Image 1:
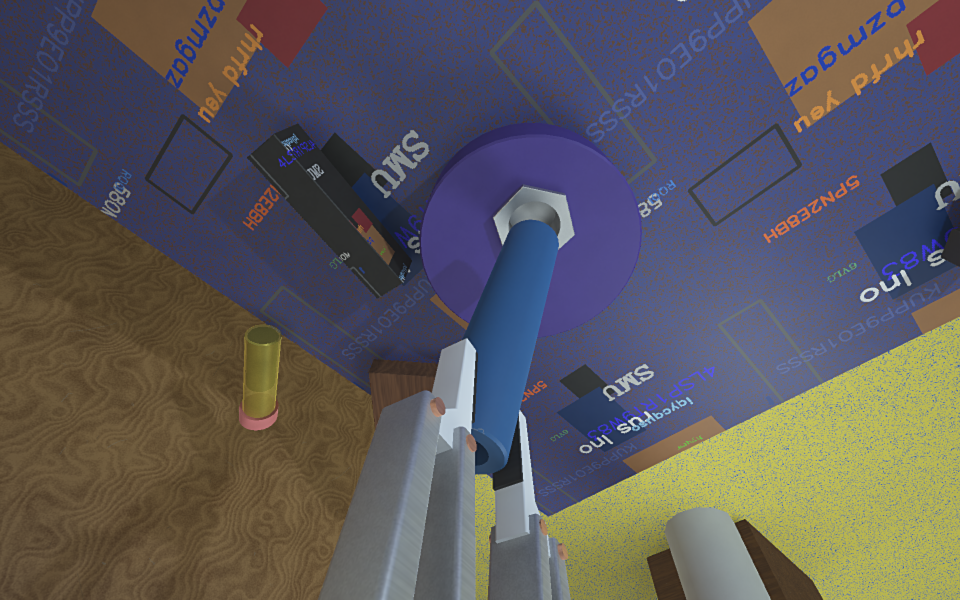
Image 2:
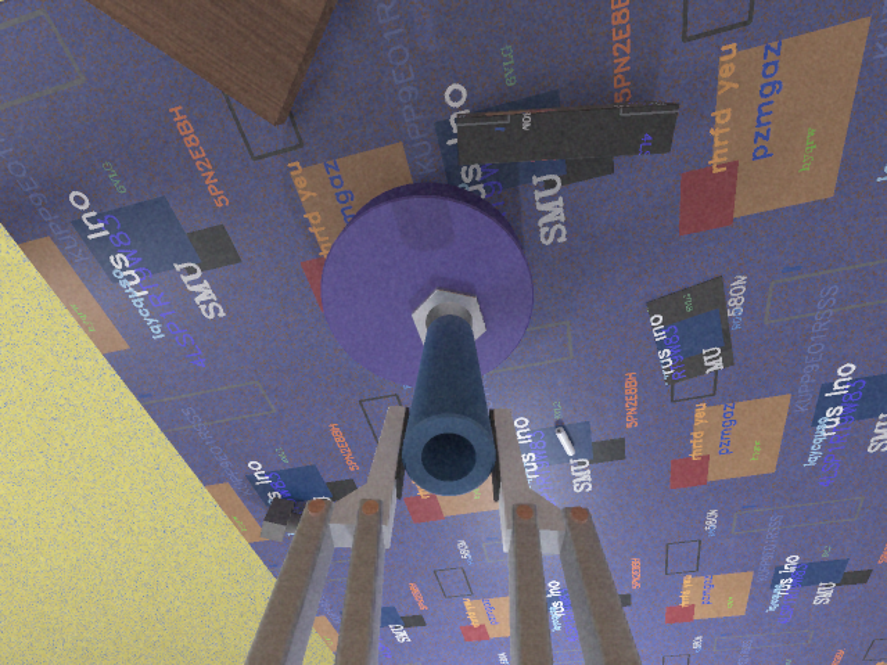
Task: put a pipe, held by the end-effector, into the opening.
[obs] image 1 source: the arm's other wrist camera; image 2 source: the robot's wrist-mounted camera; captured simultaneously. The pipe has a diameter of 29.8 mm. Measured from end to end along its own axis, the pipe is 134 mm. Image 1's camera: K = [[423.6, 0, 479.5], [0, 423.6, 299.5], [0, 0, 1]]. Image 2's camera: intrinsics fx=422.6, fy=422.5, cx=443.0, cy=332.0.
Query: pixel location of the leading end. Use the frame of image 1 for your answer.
(532, 243)

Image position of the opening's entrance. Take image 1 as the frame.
(534, 226)

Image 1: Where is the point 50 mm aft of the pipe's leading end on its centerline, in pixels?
(514, 296)

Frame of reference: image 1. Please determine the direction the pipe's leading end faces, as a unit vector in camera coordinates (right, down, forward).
[0.26, -0.61, 0.75]

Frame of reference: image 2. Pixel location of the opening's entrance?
(449, 323)

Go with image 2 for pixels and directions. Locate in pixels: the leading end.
(449, 337)

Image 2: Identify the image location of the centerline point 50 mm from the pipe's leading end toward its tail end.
(449, 365)

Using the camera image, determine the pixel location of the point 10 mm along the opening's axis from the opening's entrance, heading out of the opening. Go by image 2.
(448, 330)

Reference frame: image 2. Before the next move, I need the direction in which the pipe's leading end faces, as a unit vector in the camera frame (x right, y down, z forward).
[0.02, -0.27, 0.96]

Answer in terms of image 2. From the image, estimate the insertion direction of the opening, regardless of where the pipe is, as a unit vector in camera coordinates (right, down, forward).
[0.03, -0.51, 0.86]

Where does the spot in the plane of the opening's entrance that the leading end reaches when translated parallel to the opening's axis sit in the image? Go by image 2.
(450, 319)

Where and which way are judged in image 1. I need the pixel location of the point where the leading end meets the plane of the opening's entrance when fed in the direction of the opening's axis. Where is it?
(529, 227)

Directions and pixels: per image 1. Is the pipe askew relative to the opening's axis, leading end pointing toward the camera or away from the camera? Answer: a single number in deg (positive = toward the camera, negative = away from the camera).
4

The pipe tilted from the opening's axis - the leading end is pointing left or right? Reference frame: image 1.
Right
